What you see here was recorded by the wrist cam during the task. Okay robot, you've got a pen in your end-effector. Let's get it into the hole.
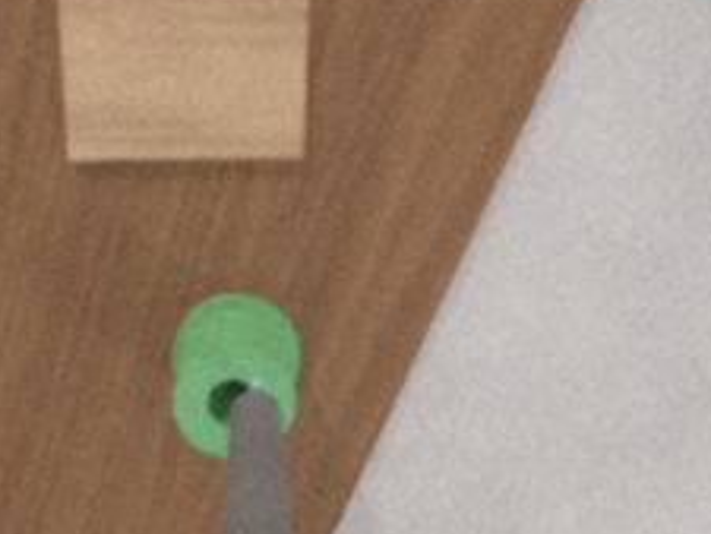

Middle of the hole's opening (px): [233, 404]
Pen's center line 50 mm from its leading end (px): [256, 512]
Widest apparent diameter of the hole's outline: 53 px
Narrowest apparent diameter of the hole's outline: 48 px
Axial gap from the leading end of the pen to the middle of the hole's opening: 0.12 cm
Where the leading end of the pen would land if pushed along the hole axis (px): [255, 380]
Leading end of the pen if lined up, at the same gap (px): [233, 406]
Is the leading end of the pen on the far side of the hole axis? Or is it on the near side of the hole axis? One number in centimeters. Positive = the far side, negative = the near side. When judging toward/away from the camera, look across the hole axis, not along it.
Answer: -0.52
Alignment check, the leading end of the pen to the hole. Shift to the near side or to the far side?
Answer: Far side
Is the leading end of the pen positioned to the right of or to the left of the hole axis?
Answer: Right
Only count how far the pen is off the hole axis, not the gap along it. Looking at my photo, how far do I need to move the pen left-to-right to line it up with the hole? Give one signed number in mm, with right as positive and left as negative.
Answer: -4.3 mm
